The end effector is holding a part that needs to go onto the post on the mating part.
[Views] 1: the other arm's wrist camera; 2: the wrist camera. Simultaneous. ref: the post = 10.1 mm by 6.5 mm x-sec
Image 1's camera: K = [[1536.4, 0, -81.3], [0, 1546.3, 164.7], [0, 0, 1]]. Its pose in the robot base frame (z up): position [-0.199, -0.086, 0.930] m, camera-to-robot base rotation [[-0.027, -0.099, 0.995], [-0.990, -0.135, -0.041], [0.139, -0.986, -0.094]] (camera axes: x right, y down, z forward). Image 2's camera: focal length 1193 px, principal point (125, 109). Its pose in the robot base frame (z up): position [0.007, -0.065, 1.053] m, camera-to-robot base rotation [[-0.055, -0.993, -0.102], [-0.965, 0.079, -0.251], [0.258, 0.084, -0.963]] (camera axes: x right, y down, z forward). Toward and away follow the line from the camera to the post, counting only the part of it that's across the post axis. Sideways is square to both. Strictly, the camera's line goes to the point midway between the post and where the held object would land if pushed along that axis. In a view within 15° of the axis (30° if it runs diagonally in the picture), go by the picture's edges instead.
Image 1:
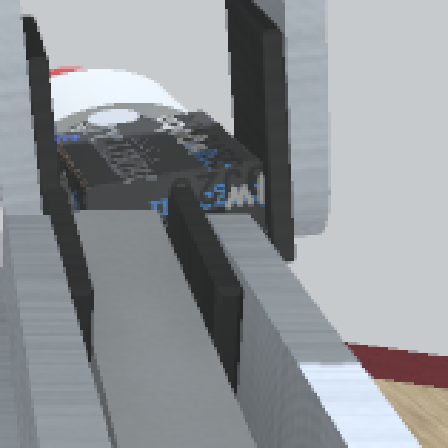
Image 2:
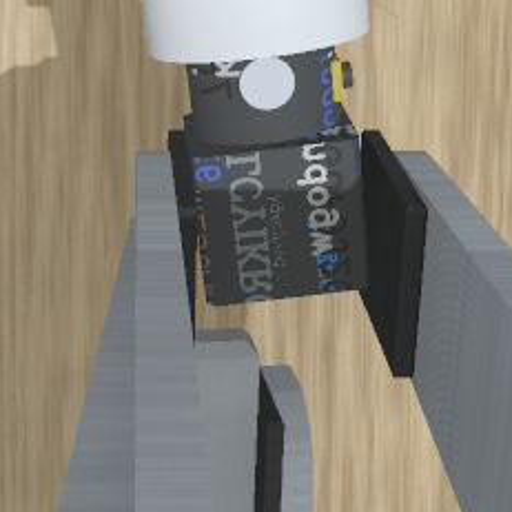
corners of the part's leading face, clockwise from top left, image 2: (199, 250), (347, 232), (371, 289), (207, 308)
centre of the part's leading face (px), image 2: (281, 269)
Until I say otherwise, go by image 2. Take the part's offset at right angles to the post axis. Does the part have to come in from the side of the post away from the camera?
Yes
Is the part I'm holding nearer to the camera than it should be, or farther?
It's farther than it should be.
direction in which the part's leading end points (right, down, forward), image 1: [0.13, 0.30, -0.94]
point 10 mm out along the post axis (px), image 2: (218, 264)
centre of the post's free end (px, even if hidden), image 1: (105, 234)
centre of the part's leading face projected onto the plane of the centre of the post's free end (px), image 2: (278, 316)
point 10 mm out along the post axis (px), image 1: (95, 202)
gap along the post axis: 7.0 mm
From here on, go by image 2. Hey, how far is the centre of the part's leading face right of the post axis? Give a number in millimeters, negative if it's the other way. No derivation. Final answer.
8.0
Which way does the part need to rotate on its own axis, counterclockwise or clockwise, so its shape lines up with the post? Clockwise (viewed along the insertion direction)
counterclockwise
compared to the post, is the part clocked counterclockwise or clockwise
clockwise
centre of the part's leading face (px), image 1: (180, 244)
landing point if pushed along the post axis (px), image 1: (190, 268)
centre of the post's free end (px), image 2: (216, 335)
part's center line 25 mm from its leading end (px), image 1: (123, 175)
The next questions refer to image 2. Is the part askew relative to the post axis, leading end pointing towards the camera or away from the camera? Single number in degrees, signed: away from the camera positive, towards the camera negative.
1.4
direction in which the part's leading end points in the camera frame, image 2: [0.13, 0.94, 0.32]
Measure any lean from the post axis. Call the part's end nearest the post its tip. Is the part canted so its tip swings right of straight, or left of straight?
Right
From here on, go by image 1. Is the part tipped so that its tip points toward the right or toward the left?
Its tip points toward the right.
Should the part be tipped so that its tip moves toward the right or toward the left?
Its tip should move toward the left.
